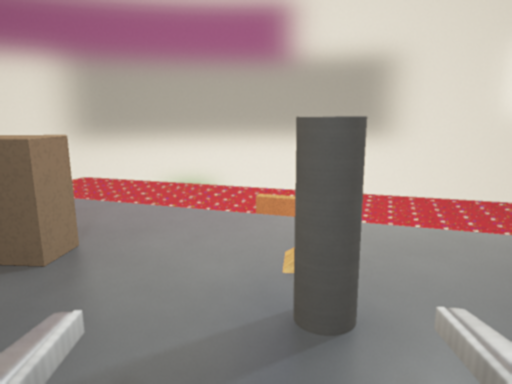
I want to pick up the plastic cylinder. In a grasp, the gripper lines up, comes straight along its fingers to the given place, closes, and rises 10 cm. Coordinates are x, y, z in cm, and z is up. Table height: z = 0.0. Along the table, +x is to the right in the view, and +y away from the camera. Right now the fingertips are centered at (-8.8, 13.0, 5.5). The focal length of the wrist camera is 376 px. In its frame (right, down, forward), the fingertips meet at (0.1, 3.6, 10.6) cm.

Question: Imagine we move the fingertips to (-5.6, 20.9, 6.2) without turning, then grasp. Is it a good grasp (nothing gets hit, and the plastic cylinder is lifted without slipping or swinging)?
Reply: No

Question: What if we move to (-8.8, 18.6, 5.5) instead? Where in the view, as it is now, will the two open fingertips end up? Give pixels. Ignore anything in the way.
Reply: (142, 250) and (374, 248)

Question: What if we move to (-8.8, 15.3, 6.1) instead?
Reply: (112, 269) and (405, 266)
